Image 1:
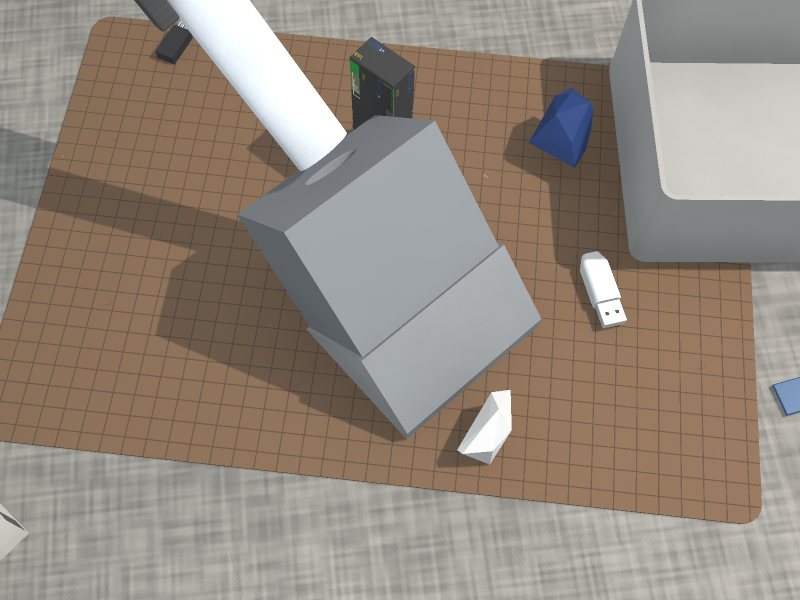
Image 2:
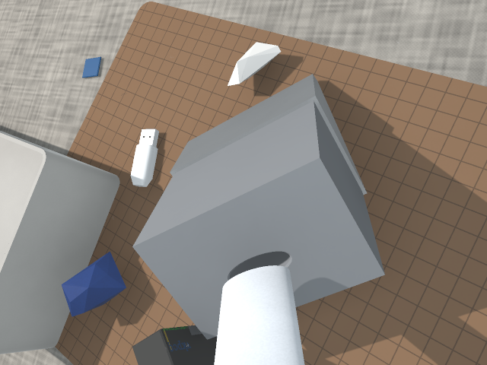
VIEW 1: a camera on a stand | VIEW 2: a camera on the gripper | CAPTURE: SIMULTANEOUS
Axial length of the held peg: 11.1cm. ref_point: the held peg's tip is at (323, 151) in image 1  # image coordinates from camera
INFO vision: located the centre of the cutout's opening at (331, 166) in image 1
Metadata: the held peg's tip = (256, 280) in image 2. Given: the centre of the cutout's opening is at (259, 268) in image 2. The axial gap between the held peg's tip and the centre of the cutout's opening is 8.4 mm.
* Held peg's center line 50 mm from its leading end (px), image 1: (256, 64)
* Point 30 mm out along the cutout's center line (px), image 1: (298, 110)
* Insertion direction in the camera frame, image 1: [0.45, 0.77, 0.45]
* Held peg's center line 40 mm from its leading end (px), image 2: (257, 351)
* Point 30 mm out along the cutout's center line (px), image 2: (252, 322)
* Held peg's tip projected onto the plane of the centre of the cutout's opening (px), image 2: (257, 267)
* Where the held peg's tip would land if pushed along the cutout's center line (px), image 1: (332, 166)
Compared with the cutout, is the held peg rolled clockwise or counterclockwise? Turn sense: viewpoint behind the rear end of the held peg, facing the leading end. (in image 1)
Clockwise
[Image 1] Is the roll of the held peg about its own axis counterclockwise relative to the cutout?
No
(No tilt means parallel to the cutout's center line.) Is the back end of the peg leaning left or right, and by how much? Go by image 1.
Left, 7°
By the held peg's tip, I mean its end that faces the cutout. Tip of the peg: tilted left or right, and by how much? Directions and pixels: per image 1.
Right by 7°
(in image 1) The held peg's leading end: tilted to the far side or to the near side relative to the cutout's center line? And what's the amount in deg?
Far side, 7°
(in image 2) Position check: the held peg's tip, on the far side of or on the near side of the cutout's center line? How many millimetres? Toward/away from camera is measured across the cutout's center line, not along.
Near side, 0.7 mm
